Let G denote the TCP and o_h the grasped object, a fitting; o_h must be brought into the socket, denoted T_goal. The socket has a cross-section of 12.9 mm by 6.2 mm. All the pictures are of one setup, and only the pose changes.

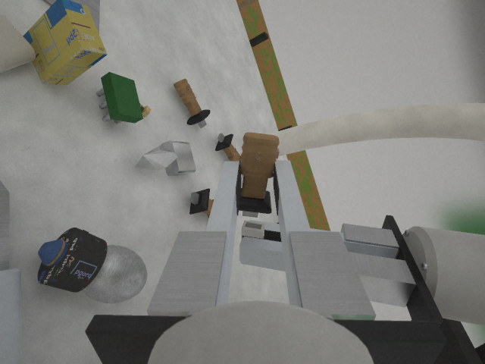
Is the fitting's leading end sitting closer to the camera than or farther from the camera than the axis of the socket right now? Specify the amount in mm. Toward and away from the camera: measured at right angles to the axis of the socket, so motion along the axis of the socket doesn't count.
closer, 2 mm
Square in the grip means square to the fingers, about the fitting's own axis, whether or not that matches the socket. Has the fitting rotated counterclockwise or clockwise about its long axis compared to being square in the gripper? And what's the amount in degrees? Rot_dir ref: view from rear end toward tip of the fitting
0.0°
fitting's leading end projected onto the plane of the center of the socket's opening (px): [249, 227]
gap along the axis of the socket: 12 mm

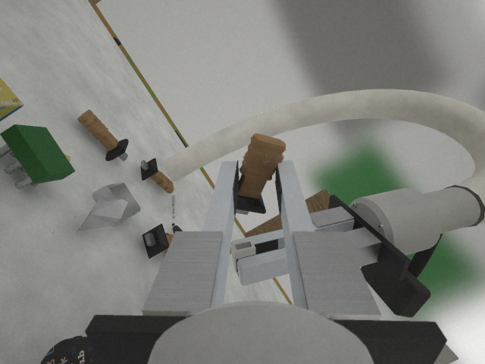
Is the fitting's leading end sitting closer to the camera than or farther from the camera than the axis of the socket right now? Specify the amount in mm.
farther, 6 mm
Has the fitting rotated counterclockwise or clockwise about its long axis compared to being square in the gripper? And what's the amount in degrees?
counterclockwise, 10.2°
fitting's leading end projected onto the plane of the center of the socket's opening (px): [241, 240]
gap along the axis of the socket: 29 mm

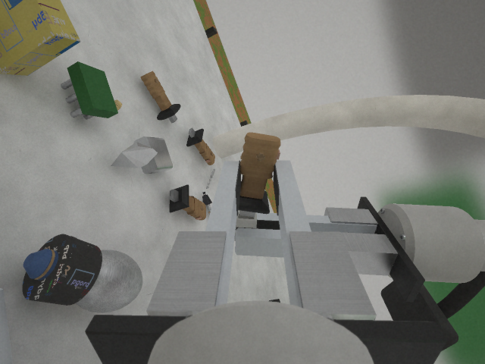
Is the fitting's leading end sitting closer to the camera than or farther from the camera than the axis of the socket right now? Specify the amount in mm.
closer, 7 mm
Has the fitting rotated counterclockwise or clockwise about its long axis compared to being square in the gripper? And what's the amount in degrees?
counterclockwise, 2.2°
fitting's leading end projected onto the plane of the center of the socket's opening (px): [246, 222]
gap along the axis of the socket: 8 mm

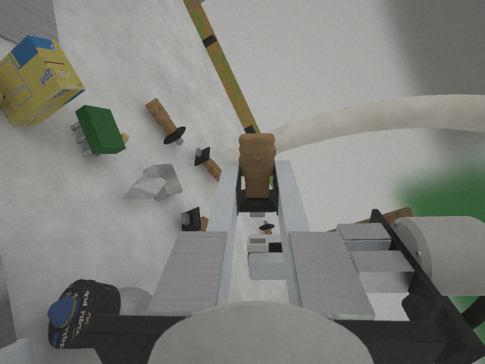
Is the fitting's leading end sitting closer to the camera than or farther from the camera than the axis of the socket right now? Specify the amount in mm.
0 mm
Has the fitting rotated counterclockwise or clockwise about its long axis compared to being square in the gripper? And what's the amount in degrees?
0.0°
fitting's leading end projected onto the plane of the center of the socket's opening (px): [257, 240]
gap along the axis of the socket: 26 mm

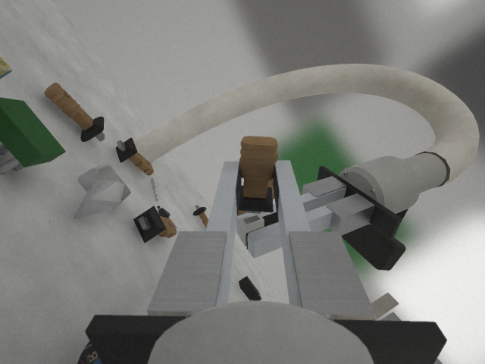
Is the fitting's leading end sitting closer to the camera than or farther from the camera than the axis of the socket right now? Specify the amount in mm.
closer, 1 mm
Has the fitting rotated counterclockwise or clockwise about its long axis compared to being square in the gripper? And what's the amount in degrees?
clockwise, 0.4°
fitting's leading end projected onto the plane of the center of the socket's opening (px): [252, 220]
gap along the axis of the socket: 10 mm

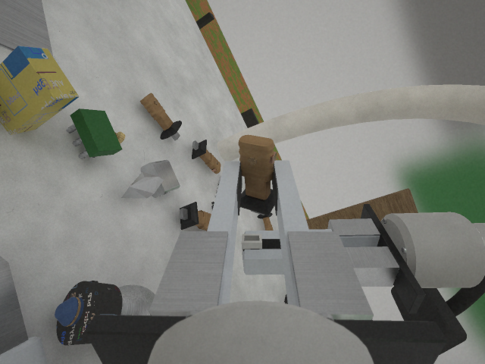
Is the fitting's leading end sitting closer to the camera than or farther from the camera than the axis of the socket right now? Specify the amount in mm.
0 mm
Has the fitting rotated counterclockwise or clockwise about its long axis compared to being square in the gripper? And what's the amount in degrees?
clockwise, 24.4°
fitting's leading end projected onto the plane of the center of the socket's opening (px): [259, 238]
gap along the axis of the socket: 29 mm

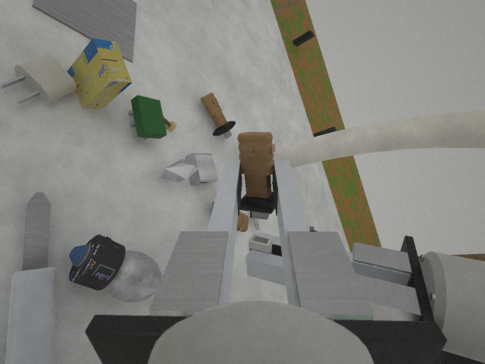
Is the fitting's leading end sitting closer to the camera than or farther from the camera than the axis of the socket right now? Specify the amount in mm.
closer, 7 mm
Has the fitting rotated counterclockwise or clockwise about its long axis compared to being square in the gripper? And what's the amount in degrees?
clockwise, 21.0°
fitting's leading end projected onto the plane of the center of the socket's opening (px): [260, 245]
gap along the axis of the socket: 28 mm

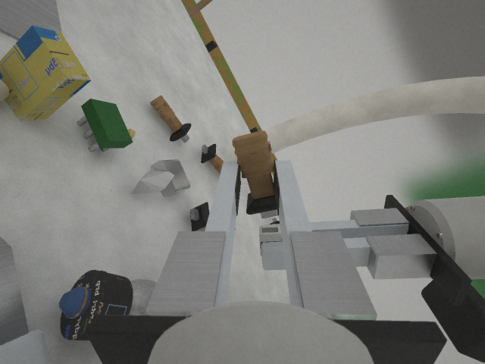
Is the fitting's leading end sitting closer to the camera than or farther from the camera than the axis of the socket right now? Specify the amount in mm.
closer, 3 mm
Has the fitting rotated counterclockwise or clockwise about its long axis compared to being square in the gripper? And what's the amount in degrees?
clockwise, 0.6°
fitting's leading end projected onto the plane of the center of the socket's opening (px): [270, 232]
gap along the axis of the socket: 16 mm
